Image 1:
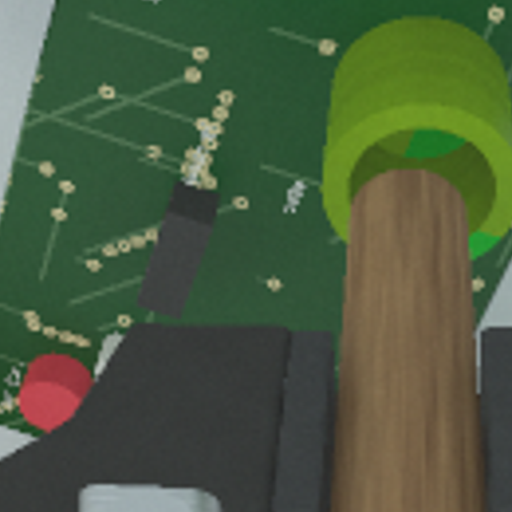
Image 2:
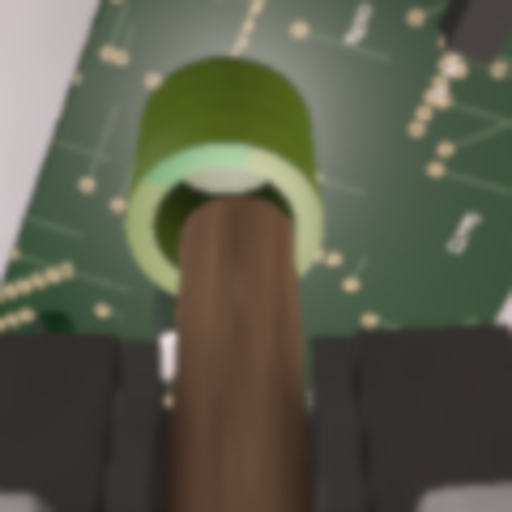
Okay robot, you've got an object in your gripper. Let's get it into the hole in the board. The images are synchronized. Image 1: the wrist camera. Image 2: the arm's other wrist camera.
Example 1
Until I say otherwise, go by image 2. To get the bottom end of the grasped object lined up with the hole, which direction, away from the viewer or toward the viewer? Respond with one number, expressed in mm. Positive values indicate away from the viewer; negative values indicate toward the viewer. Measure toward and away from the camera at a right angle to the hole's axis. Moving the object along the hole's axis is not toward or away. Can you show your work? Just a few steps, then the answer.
Image 2: tip at (238,234), hole at (224,228)
Image 1: tip at (408,208), hole at (422,191)
Let g be the gap along the axis, d the offset away from image 2's camera, and s the offset to the right in image 2
s ≈ 1.0 mm
In image 2 it looks 0.5 mm out along the axis: 0.56 g + 0.83 d - 0.01 s = 0.5
In image 1 it looks 1.3 mm out along the axis: 0.54 g - 0.84 d - 0.02 s = 1.3
Solving: g = 1.7 mm, d = -0.5 mm
So: 0.5
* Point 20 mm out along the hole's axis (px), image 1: (425,367)
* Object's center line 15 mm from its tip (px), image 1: (408,338)
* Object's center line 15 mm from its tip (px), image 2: (238,364)
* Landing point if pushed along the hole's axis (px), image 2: (238,222)
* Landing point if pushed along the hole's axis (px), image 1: (408,196)

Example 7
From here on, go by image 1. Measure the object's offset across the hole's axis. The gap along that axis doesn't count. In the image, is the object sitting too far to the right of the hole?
No
